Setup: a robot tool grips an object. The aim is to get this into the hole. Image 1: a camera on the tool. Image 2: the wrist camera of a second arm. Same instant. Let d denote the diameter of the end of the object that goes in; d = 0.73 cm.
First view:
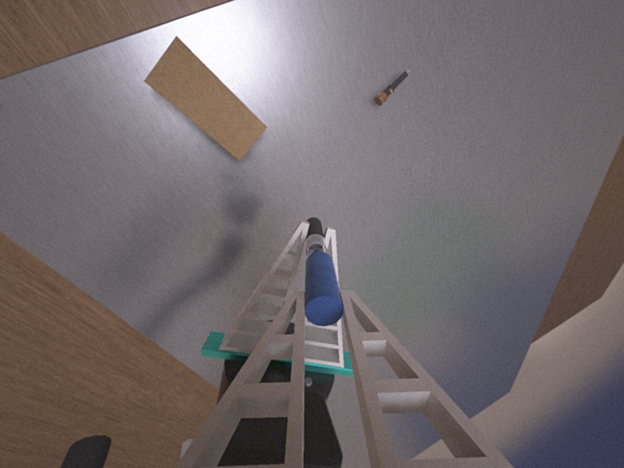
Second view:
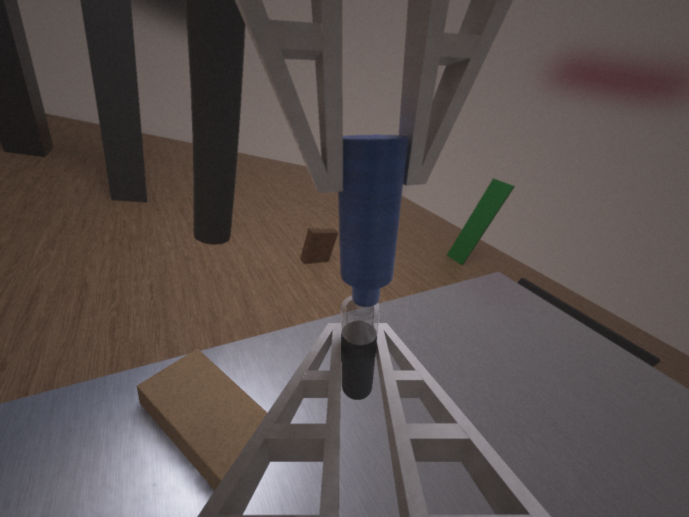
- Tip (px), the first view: (318,255)
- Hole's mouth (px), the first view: (316,250)
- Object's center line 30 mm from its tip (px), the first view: (322,296)
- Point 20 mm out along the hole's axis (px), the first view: (318,273)
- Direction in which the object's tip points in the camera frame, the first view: [-0.02, -0.40, 0.92]
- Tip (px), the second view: (365,298)
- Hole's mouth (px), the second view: (360,307)
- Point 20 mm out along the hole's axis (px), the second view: (363,240)
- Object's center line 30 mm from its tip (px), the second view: (370,180)
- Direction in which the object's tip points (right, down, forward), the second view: [0.01, 0.86, 0.50]
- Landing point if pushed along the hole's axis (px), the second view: (364,308)
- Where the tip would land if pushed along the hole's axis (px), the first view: (318,252)
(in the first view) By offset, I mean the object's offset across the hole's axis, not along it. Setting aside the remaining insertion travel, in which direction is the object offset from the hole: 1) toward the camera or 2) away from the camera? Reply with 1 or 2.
2
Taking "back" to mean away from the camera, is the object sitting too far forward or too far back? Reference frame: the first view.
too far back
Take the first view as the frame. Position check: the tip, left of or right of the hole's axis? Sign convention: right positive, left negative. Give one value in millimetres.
1
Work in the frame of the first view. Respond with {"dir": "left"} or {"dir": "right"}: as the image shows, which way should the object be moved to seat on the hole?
{"dir": "left"}
